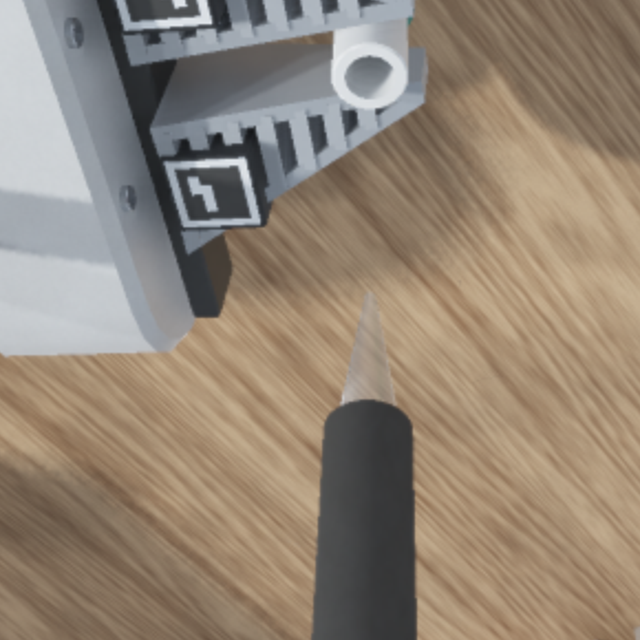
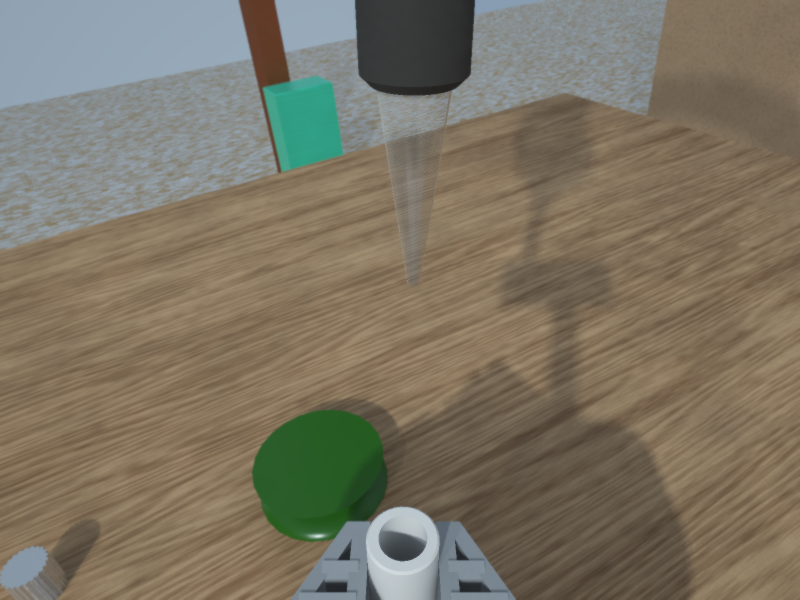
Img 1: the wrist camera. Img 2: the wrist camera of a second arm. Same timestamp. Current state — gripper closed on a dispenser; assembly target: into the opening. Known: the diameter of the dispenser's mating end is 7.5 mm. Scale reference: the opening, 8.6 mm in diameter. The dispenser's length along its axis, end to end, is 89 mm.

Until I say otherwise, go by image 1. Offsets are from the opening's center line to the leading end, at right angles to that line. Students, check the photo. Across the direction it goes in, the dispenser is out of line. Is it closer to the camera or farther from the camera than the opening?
Farther
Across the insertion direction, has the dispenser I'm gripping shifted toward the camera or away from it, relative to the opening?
It has shifted away from the camera.
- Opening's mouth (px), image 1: [370, 77]
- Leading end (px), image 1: [370, 296]
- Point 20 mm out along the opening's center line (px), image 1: [368, 145]
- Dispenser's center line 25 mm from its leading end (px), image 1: [367, 437]
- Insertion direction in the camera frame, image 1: [0.03, -0.62, 0.79]
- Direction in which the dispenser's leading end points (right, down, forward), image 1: [0.03, -0.62, 0.79]
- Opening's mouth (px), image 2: [402, 537]
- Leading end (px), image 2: [413, 281]
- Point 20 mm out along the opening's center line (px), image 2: [402, 464]
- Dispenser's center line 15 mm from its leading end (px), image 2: [414, 162]
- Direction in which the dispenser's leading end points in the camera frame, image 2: [0.01, 0.82, 0.58]
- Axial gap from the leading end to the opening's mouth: 53 mm
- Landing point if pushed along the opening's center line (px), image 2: [411, 535]
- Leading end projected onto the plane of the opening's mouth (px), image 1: [373, 85]
